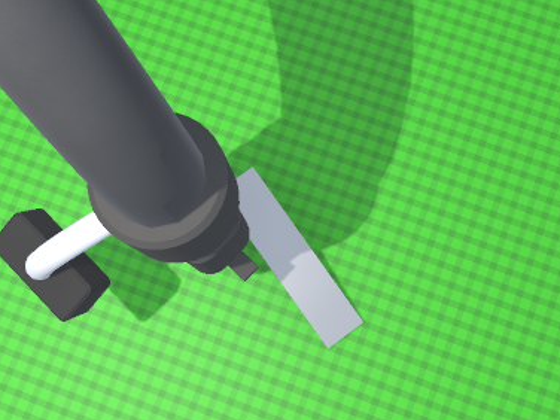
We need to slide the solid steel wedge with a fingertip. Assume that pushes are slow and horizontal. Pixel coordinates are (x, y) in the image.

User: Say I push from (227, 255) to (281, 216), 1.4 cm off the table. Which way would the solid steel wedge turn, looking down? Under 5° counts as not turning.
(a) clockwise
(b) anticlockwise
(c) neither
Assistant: a
